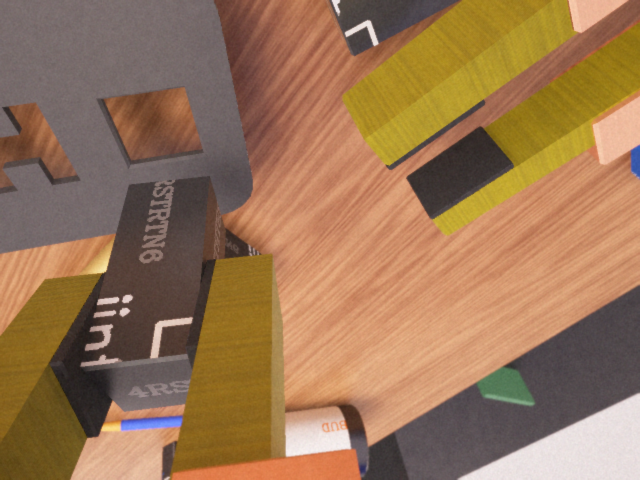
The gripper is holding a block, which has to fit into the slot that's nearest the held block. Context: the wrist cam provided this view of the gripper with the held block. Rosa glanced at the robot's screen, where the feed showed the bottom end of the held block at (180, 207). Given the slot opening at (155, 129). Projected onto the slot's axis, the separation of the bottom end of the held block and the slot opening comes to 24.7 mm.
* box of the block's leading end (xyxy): [133, 176, 223, 234]
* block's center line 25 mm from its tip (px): (170, 277)
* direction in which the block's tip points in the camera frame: [-0.11, -0.74, 0.67]
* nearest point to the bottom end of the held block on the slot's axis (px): (152, 182)
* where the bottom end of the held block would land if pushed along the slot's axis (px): (180, 155)
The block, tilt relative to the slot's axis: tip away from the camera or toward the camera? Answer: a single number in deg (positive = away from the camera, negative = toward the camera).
-2
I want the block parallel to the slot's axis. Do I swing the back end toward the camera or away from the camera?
toward
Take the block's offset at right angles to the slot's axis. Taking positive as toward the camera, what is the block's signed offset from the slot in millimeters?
-8.5 mm
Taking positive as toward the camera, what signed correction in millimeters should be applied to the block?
+8.5 mm
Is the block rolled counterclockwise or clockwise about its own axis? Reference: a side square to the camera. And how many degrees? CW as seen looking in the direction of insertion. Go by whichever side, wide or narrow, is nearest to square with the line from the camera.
21 deg counterclockwise
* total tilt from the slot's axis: 6 deg
